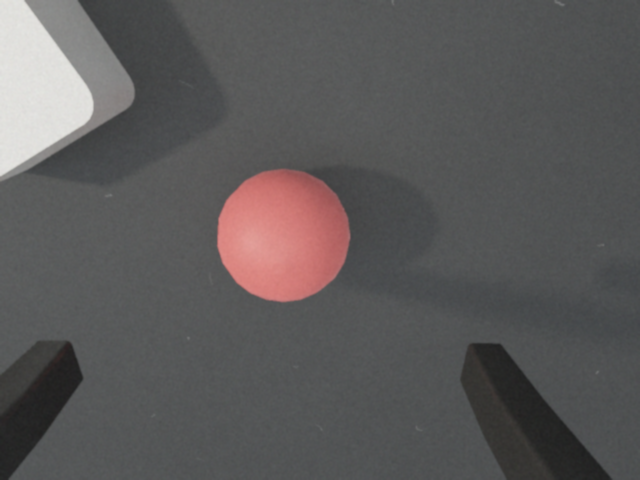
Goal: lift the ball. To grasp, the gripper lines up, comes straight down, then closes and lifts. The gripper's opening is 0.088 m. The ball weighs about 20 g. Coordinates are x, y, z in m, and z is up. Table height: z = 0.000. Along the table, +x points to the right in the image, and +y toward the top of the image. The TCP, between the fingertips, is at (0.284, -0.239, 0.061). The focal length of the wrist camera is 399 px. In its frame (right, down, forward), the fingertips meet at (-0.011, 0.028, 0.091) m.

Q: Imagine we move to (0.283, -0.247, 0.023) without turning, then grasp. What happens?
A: It slips out as the fingers close.

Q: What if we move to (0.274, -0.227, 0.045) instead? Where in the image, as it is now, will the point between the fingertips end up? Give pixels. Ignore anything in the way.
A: (239, 282)

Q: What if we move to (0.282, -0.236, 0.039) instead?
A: (272, 297)

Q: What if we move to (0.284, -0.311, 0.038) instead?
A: (289, 468)
